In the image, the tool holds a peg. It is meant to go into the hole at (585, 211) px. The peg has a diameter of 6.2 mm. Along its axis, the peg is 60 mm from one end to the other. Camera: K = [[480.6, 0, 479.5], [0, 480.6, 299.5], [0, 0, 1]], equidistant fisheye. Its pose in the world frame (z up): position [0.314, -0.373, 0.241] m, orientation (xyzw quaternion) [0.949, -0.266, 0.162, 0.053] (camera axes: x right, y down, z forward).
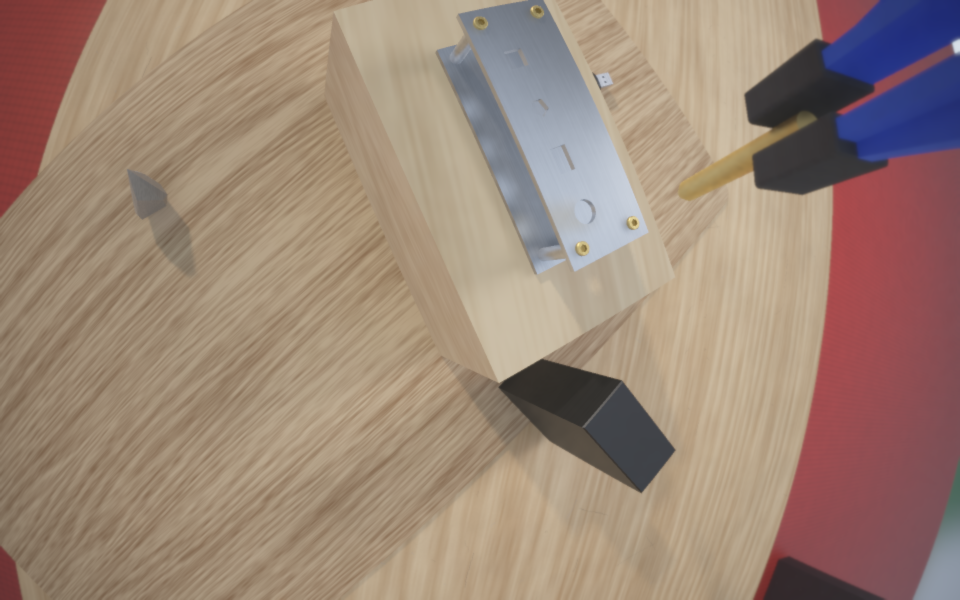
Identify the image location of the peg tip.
(682, 193)
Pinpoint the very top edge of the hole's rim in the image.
(581, 199)
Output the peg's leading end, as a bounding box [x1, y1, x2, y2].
[677, 187, 688, 199]
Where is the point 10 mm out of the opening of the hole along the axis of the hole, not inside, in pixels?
(602, 206)
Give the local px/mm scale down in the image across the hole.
3.1
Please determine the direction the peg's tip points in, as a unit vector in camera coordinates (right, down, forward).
[-0.02, 0.02, 1.00]
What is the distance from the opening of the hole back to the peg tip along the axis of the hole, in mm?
25.5
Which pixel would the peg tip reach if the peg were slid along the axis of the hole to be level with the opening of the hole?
(632, 205)
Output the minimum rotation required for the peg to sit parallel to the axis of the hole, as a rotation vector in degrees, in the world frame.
[11, 15, 0]
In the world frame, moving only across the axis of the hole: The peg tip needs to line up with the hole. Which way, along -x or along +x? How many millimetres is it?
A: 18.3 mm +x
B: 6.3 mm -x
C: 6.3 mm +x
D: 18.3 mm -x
D
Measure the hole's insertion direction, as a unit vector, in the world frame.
[0.00, 0.00, -1.00]
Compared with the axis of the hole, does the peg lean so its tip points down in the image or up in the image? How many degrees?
6.9 degrees down
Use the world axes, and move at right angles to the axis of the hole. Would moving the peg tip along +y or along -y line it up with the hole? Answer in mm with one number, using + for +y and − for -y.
+6.7
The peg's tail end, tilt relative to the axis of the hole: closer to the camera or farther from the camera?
closer
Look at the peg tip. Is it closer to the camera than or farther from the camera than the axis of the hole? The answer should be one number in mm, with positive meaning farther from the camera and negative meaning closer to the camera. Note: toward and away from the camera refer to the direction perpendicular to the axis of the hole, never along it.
+19.4
